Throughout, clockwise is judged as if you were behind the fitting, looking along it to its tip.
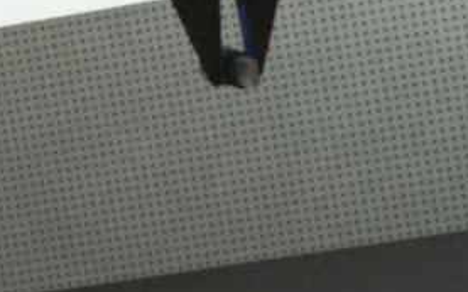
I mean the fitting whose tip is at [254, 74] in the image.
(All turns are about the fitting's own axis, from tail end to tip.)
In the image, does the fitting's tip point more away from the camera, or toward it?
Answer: toward
